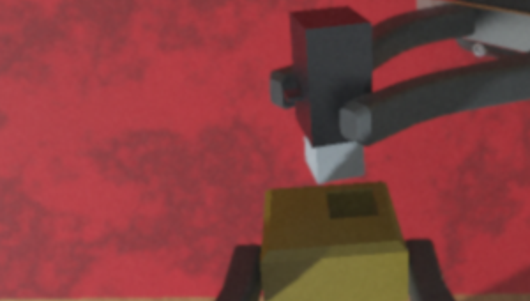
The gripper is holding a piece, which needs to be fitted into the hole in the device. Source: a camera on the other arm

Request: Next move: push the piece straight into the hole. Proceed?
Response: No. Twist the piece 11.6° clockwise, as seen from its rear end. Move the piece 4.2 mm right and 0.5 mm away from the camera. Then guide it straight in.

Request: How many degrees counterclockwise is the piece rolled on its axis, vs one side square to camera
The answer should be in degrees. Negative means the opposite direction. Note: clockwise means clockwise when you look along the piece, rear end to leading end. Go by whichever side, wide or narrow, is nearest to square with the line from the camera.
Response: 14.8

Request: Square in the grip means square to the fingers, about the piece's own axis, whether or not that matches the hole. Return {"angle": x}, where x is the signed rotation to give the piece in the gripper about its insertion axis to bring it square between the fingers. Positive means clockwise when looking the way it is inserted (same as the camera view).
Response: {"angle": -25.6}

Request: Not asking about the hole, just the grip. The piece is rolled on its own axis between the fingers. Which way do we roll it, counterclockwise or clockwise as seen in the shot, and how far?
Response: Counterclockwise, 25.6°
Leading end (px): [334, 168]
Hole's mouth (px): [352, 202]
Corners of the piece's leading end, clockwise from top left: [307, 162], [349, 155], [363, 175], [318, 183]
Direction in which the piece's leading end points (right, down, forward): [0.04, 0.95, 0.30]
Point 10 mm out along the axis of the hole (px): [351, 168]

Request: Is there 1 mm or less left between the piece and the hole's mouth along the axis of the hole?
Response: No
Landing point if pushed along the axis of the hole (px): [336, 204]
